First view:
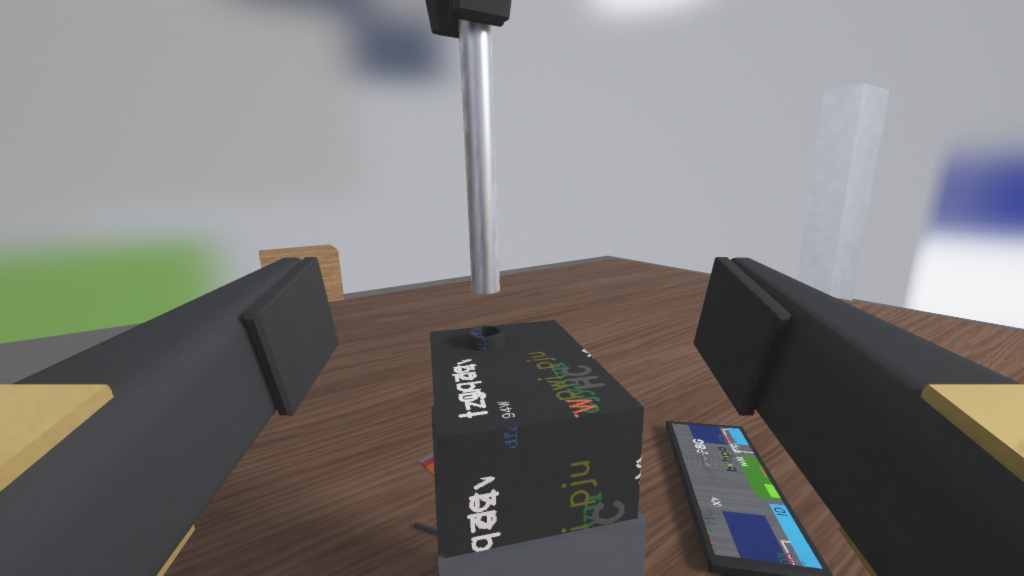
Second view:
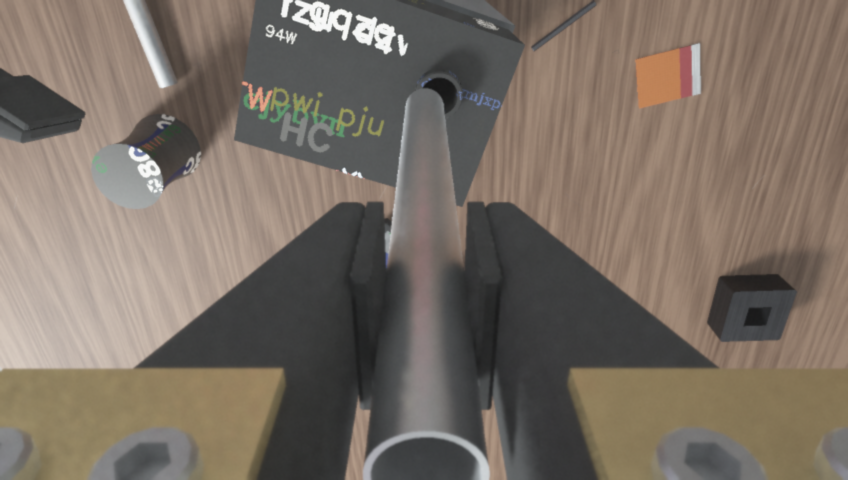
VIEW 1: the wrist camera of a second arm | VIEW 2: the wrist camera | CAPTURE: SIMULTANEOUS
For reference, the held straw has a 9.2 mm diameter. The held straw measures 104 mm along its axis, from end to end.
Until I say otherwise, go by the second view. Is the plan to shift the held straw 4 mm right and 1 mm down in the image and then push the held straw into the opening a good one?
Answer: Yes. It's already straight, so go ahead.
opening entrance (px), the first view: (485, 331)
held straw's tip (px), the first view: (485, 290)
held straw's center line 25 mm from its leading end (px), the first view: (482, 213)
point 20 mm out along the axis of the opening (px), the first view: (482, 274)
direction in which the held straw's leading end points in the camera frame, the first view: [0.02, 0.97, 0.24]
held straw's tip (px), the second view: (424, 107)
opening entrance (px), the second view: (439, 96)
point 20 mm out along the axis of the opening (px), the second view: (441, 116)
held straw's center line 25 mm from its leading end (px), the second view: (424, 139)
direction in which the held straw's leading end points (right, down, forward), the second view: [0.00, -0.47, 0.88]
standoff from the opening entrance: 16 mm
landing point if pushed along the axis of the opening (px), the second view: (424, 92)
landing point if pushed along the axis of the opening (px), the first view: (487, 335)

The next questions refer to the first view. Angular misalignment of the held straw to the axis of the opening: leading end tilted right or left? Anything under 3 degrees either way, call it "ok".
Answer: ok
